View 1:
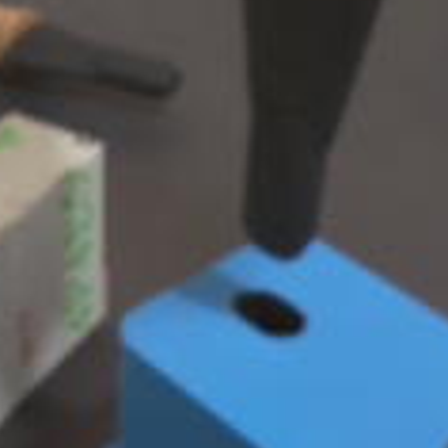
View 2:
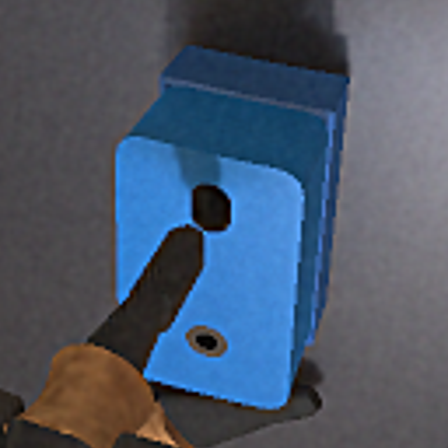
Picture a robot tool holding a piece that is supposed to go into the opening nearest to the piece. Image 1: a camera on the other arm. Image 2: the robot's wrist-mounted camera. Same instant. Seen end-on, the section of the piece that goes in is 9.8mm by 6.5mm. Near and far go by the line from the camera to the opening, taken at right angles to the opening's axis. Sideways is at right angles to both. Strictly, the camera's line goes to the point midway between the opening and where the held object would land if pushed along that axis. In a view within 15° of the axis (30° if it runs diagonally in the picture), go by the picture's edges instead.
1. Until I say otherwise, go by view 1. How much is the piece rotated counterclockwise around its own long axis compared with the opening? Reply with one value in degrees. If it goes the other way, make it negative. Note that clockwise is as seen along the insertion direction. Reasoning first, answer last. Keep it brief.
Across its tip, its midline runs from (256, 233) to (297, 259)
Matched to the opening, that would run from (256, 233) to (297, 259)
So it's rolled about 0°
Answer: 0
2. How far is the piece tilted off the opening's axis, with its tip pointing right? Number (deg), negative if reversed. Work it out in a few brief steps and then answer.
Tip at (276, 246)
20 mm back along its center line: (293, 98)
If it were straight, that would be at (293, 98)
The difference has a component of 0.5 px left
At about 9.27 px/mm, that's 0.5 / 9.27 = 0.1 mm
Its rear end leans asin(0.1 / 20) = 0° that way
Answer: 0
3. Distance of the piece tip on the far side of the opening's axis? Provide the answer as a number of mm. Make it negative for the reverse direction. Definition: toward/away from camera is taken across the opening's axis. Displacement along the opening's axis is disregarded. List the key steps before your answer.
View 1: tip at (276, 246), opening at (269, 313)
View 2: tip at (191, 241), opening at (210, 209)
Let g be the gap along the axis, d the offset away from view 1's camera, and s the offset to the right in view 1
s ≈ 0.0 mm
In view 1 it looks 8.0 mm out along the axis: 0.77 g + 0.64 d = 8.0
In view 2 it looks 6.5 mm out along the axis: 0.61 g - 0.69 d + 0.38 s = 6.5
Solving: g = 10.5 mm, d = -0.1 mm
Answer: -0.1
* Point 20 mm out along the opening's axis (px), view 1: (284, 179)
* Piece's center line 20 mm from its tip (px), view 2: (149, 311)
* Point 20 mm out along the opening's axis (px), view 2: (172, 273)
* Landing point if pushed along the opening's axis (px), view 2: (210, 208)
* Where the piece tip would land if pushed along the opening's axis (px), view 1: (268, 313)
